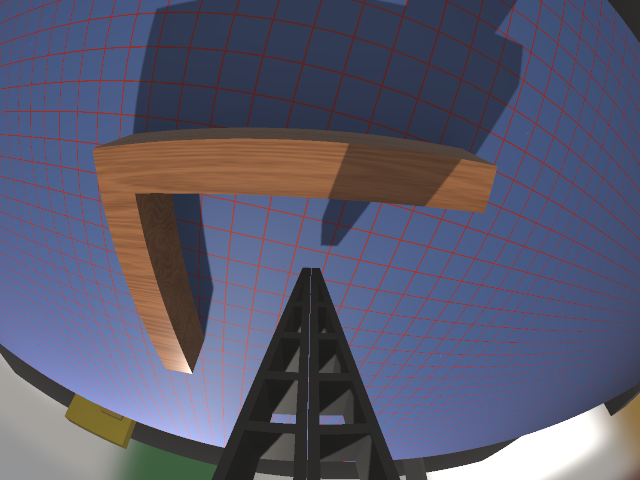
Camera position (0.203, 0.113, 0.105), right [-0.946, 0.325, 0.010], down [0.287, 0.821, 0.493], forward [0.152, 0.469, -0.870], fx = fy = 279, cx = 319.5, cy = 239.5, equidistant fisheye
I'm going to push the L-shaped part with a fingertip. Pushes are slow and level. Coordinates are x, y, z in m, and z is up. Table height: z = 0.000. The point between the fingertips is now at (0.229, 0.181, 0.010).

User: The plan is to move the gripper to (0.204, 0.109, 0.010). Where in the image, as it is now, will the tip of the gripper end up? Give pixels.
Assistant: (308, 84)

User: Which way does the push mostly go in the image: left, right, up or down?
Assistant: up

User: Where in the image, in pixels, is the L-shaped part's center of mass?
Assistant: (218, 223)

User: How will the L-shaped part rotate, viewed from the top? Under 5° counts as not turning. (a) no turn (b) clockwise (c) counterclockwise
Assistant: c
